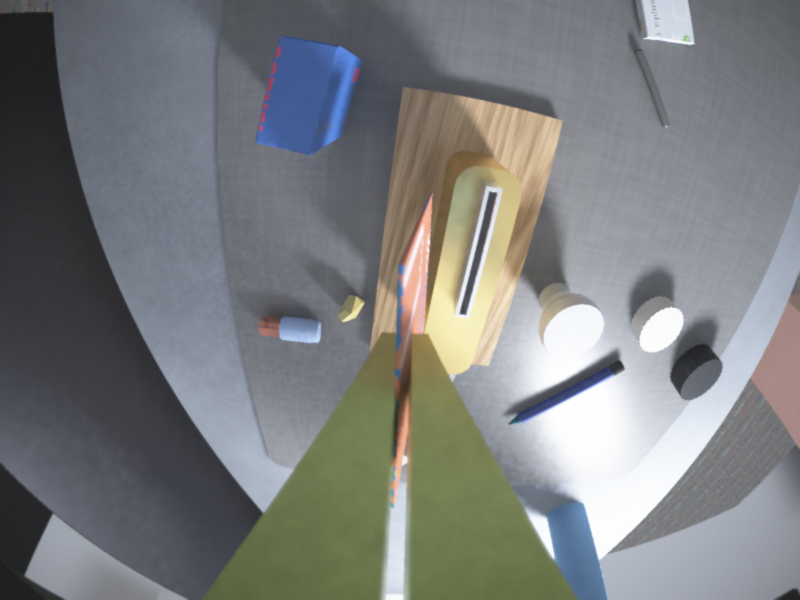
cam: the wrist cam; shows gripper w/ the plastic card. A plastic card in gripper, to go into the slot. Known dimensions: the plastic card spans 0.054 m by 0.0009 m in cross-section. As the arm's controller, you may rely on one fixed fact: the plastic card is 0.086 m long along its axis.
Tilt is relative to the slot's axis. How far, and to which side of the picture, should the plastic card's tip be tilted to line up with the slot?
2.9° to the left

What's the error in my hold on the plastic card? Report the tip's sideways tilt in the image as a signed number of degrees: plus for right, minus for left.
2.9°

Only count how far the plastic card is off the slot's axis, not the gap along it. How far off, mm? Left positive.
20.0 mm

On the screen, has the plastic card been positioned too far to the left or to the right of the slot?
It has been positioned too far to the left.

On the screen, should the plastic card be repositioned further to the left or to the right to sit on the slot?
It should be repositioned further to the right.

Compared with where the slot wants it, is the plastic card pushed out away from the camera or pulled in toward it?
Pulled in

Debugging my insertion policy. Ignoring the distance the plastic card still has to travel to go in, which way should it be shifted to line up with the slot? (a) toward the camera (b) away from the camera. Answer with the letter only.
b

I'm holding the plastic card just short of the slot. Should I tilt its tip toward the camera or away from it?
Toward the camera.

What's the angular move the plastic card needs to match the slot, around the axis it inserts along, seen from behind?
6.3 degrees clockwise

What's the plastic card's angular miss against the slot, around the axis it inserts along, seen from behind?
6.3 degrees counterclockwise

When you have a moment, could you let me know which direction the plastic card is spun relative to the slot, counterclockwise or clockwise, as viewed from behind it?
Counterclockwise
